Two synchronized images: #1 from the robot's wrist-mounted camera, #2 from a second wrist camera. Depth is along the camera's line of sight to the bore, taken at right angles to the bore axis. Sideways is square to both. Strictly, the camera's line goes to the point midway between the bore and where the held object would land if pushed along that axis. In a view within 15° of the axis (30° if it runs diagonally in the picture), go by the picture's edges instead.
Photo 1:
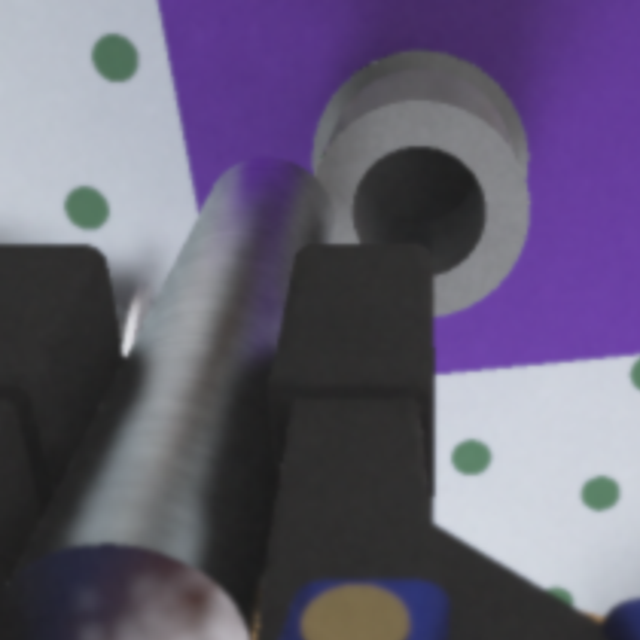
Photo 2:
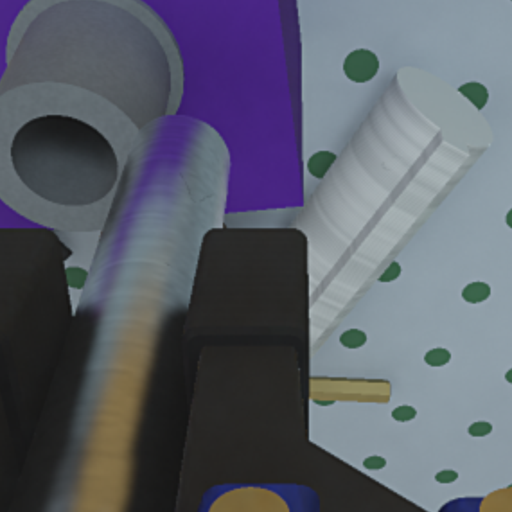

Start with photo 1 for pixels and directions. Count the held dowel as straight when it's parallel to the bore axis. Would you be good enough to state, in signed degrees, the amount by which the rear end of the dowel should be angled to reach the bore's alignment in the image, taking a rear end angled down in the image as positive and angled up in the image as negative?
-5.2°

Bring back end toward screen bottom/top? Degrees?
Toward screen top, 5.2°

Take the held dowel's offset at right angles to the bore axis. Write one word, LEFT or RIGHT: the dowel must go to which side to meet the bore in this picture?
RIGHT
